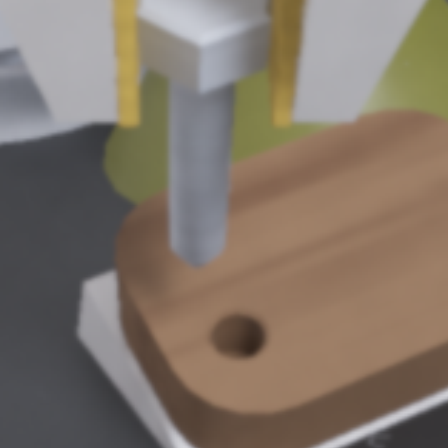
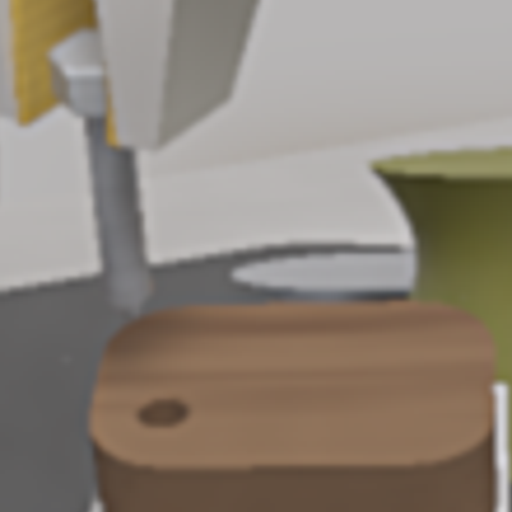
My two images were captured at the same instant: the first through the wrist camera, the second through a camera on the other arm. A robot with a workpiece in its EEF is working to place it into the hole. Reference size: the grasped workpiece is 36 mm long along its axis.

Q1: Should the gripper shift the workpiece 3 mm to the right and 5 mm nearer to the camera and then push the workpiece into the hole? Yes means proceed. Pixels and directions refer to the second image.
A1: Yes. It's already straight, so go ahead.
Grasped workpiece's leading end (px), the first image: x=197, y=260
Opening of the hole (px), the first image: x=238, y=333
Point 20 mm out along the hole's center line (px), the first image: x=248, y=221
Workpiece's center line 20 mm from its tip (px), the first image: x=201, y=125
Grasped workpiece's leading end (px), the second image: x=129, y=315
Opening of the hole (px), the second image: x=162, y=410
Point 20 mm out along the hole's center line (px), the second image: x=147, y=267
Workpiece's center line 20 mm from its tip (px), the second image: x=113, y=169
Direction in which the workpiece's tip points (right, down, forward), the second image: [0.09, 0.88, 0.46]
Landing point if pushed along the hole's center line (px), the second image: x=137, y=391
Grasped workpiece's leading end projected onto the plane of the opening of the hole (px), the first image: x=195, y=318
